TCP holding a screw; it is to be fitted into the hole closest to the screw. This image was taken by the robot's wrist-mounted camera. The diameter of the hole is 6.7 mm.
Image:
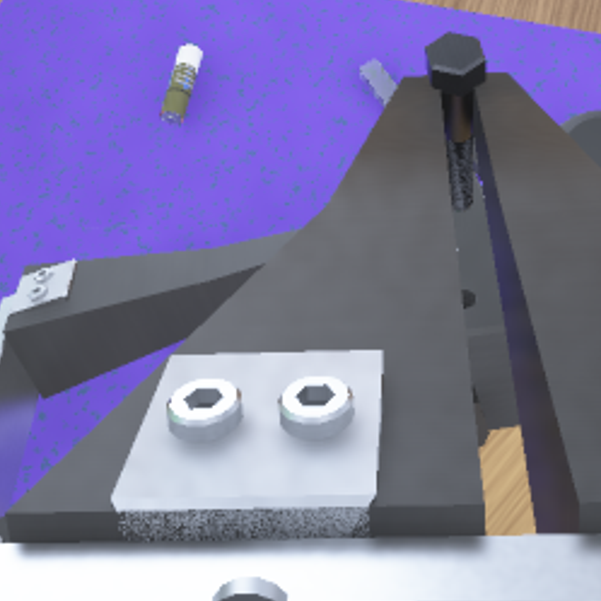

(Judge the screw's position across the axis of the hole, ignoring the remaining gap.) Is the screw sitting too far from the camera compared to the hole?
No

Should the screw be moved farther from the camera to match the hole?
Yes

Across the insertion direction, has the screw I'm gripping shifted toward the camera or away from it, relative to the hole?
It has shifted toward the camera.

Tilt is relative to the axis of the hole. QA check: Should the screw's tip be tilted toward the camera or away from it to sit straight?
The tip should be tilted 22° toward the camera.

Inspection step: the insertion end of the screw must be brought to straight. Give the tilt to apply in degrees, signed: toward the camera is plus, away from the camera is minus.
22°
